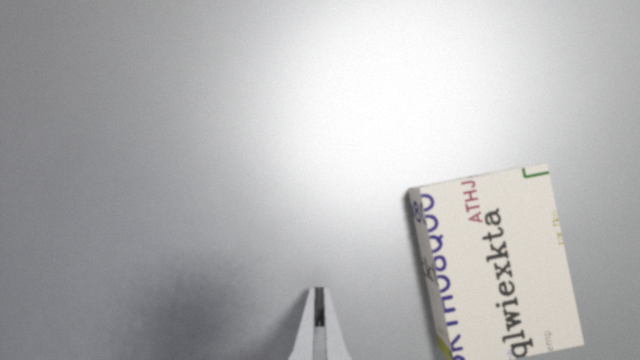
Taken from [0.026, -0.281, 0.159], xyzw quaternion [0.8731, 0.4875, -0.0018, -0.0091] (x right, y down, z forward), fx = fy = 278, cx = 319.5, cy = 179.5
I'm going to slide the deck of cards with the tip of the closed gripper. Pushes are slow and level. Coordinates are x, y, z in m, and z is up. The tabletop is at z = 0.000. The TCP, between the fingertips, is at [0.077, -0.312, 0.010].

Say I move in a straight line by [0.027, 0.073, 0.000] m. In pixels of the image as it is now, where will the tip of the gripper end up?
[463, 267]

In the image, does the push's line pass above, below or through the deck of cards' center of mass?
Through it

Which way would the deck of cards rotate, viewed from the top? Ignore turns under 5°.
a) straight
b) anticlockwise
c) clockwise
a

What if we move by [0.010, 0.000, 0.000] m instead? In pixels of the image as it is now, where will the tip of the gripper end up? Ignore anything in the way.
[328, 311]

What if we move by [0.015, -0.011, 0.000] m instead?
[316, 330]

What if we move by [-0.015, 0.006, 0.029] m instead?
[313, 285]
